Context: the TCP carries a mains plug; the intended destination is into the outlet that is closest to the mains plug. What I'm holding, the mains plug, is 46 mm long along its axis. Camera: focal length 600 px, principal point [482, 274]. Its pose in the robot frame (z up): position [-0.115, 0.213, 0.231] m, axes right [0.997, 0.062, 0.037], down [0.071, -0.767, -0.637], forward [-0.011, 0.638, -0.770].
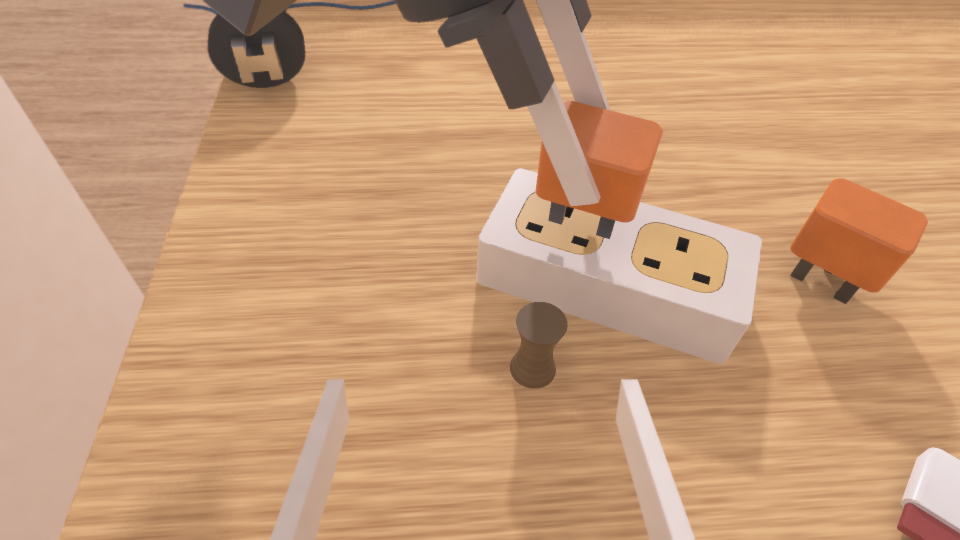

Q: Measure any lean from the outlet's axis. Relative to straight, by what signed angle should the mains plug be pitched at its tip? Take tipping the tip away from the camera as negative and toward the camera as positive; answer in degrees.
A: +4°
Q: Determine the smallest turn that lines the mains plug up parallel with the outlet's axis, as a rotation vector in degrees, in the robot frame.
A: [-3, 1, 0]
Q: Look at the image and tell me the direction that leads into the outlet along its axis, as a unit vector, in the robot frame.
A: [0.00, 0.00, -1.00]
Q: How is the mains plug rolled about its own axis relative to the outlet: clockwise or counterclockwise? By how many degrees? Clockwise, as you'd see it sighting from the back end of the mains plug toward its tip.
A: 0°
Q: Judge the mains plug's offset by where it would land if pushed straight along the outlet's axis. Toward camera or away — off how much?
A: 1.6 mm toward the camera.
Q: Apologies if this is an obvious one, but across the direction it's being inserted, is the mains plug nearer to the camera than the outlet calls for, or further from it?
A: nearer
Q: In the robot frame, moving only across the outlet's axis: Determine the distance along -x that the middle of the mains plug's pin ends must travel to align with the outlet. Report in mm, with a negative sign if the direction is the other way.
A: 8.9
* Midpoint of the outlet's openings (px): [563, 220]
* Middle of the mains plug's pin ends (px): [585, 212]
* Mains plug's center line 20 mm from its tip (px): [592, 181]
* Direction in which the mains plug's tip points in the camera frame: [-0.01, 0.59, 0.81]
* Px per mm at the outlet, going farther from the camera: 1.5
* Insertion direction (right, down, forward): [-0.04, 0.64, 0.77]
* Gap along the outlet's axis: 9.3 mm
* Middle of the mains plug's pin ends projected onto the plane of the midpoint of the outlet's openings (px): [582, 227]
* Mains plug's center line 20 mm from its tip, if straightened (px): [593, 179]
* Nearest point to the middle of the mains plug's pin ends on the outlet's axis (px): [565, 206]
